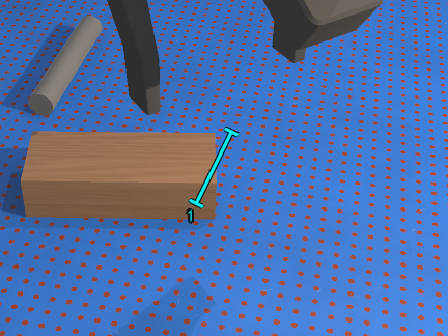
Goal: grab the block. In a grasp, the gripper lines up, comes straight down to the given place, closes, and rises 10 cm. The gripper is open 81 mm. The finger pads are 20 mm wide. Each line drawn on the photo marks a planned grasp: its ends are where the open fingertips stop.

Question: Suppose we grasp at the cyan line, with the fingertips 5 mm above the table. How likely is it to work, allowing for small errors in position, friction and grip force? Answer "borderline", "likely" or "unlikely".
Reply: unlikely
